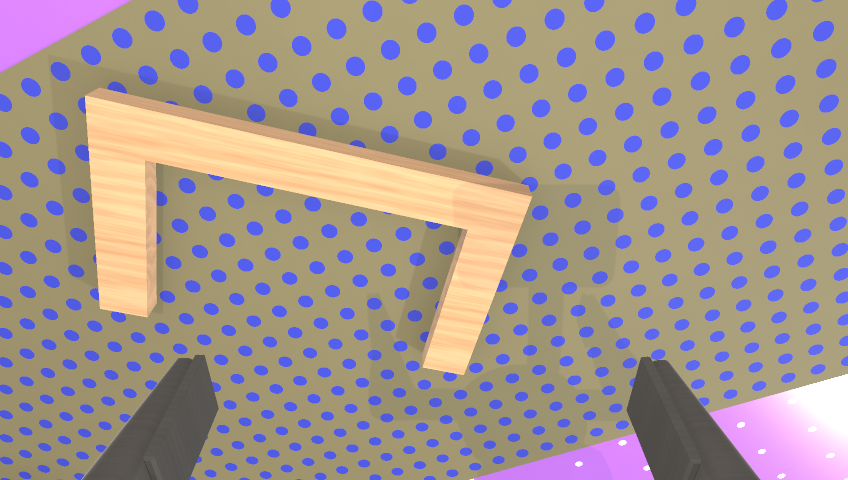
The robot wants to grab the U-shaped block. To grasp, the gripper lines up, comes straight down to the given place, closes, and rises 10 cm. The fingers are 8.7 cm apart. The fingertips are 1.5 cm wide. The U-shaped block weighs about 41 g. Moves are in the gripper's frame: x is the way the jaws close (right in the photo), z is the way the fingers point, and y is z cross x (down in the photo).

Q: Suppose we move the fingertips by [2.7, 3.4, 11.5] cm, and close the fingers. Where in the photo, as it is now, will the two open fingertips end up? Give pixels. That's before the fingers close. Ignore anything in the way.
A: [383, 238] and [592, 239]

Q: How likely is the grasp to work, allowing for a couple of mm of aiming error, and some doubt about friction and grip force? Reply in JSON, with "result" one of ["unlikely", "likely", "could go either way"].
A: {"result": "likely"}
